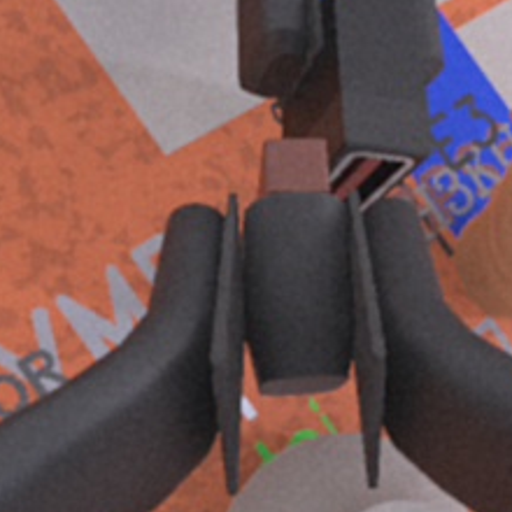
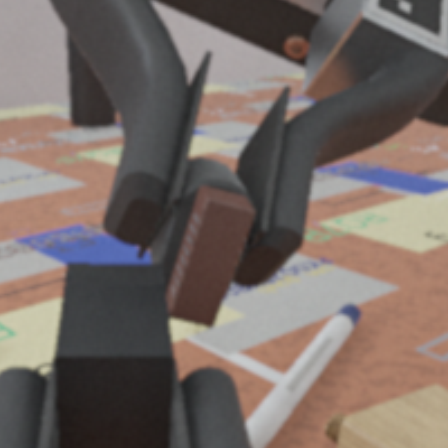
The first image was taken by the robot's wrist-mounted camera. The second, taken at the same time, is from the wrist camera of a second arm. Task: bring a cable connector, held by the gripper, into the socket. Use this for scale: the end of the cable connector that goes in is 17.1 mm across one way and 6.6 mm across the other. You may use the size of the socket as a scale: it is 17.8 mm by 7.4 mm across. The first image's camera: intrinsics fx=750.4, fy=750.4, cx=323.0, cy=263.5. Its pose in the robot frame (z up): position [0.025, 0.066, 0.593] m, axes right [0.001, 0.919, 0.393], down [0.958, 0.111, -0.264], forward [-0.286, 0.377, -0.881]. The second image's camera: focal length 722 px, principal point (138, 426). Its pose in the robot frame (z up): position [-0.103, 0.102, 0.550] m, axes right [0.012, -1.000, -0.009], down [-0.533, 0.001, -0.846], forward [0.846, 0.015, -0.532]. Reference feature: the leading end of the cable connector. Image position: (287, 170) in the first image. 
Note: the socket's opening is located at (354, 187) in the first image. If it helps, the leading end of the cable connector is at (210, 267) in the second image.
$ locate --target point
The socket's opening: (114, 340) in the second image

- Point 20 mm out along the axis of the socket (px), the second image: (114, 279)
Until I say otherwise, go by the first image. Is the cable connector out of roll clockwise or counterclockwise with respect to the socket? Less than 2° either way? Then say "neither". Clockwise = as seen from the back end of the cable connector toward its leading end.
Counterclockwise
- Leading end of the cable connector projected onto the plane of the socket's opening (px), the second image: (213, 277)
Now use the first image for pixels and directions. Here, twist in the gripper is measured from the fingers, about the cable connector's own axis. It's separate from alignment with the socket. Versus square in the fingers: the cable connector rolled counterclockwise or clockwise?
Clockwise
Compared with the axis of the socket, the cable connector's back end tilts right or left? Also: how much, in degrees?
1° right
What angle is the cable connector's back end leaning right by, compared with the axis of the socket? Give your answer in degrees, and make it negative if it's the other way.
1
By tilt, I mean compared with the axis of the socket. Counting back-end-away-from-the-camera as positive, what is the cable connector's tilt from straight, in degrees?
2 degrees
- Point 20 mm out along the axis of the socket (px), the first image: (365, 331)
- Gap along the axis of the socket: 3.4 mm
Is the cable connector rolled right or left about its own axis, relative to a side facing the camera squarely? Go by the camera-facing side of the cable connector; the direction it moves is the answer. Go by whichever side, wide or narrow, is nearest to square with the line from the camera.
Right
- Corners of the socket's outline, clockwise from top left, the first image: (355, 154), (409, 161), (352, 214), (305, 209)
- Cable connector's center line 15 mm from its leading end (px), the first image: (296, 295)
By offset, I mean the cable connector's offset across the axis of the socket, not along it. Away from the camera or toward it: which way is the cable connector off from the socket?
toward
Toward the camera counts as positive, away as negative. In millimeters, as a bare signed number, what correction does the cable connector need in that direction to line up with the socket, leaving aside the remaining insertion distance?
-13.4
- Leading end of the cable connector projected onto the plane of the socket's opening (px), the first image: (286, 144)
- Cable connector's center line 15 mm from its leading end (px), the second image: (196, 230)
